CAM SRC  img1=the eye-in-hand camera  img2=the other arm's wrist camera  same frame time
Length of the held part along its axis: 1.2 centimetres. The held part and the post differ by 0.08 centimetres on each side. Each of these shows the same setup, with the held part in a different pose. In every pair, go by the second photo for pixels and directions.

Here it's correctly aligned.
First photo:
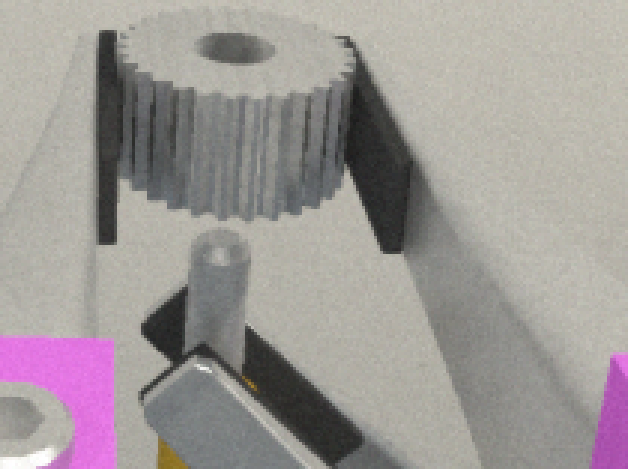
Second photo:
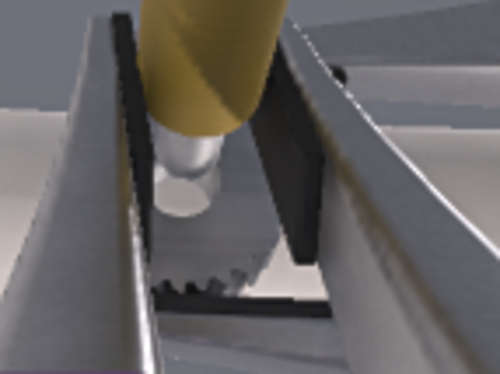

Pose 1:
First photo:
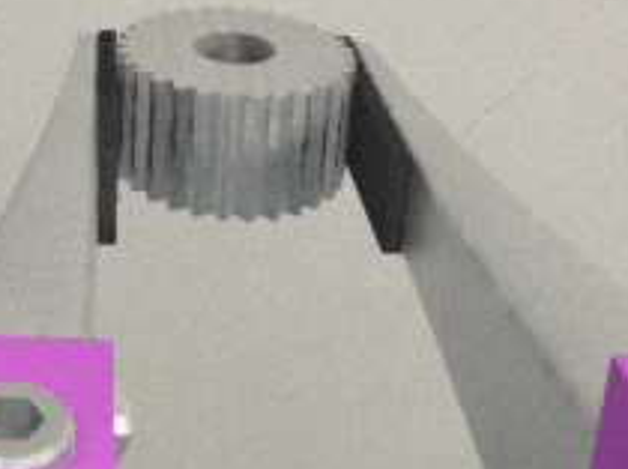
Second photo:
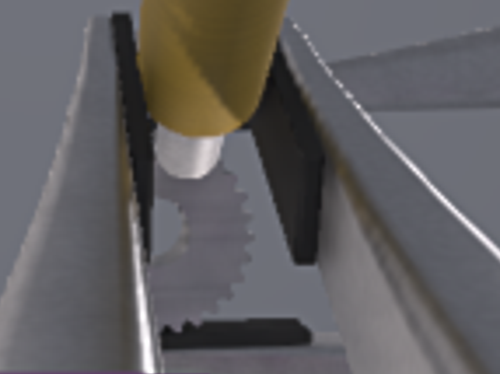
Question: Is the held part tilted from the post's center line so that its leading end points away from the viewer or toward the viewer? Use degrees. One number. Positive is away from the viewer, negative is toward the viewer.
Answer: -20
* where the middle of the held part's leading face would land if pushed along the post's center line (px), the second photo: [167, 151]
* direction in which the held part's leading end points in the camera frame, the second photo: [-0.02, -0.13, -0.99]

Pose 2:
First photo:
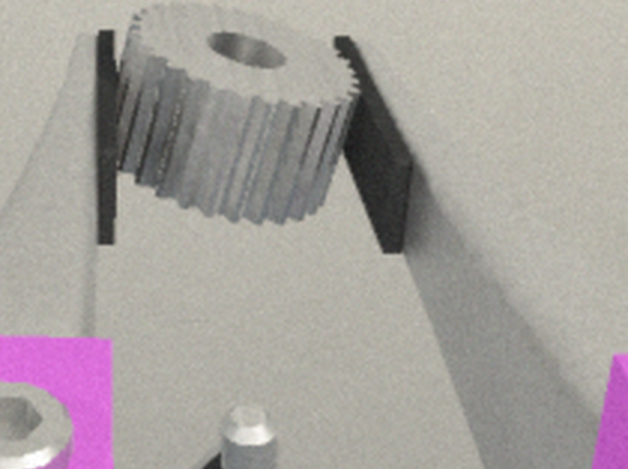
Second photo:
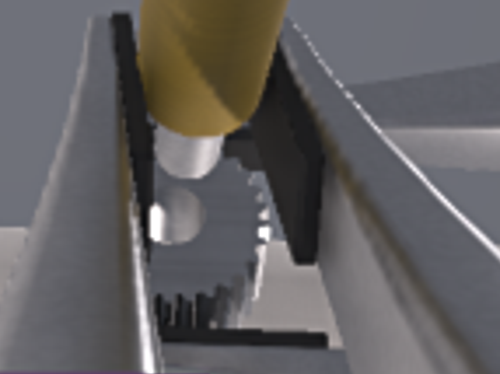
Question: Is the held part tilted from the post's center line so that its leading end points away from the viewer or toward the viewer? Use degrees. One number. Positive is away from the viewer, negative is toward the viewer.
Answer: 17
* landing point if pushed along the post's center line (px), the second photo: [185, 127]
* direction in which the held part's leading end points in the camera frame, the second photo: [-0.03, -0.70, -0.71]

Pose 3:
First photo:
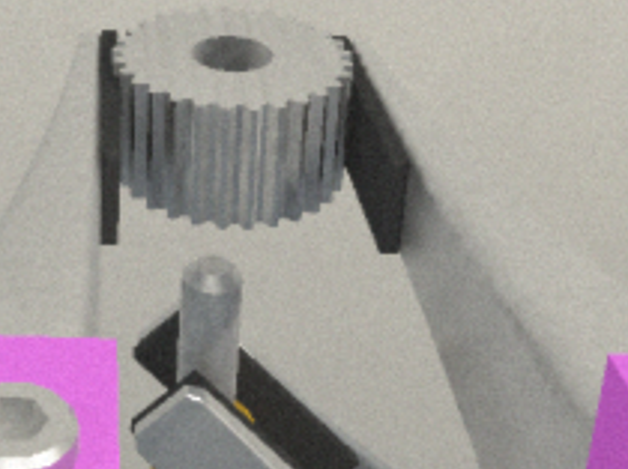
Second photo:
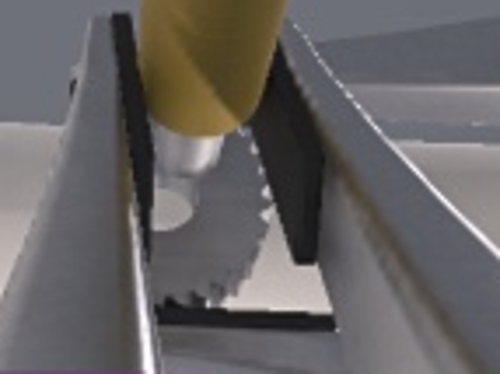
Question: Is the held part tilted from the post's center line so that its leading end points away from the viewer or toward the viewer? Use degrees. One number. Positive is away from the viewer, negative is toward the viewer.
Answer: -1
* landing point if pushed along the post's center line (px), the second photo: [165, 161]
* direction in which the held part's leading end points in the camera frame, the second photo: [-0.07, -0.45, -0.89]
